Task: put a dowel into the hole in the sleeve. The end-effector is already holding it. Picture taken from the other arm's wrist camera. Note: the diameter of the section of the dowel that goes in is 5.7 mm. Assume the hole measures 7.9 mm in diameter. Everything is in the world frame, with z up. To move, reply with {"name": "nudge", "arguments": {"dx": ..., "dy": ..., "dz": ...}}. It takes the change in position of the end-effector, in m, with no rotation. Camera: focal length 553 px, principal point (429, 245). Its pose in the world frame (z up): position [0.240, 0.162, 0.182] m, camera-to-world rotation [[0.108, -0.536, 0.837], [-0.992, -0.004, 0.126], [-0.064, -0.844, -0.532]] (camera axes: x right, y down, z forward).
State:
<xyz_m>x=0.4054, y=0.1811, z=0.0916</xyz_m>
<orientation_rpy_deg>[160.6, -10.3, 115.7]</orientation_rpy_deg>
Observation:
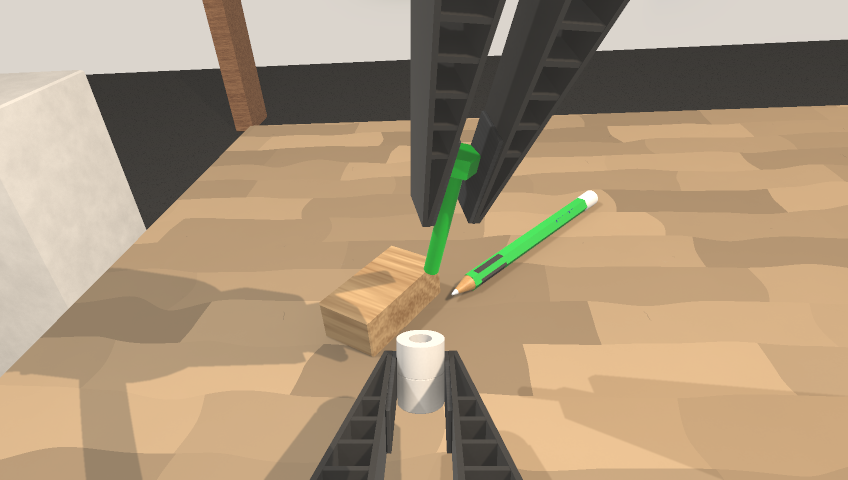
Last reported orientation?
[160.6, -10.3, 115.7]

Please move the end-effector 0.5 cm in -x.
{"name": "nudge", "arguments": {"dx": -0.0050, "dy": 0.0000, "dz": 0.0000}}

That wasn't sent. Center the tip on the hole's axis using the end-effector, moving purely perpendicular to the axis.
{"name": "nudge", "arguments": {"dx": -0.0204, "dy": 0.0009, "dz": 0.0077}}
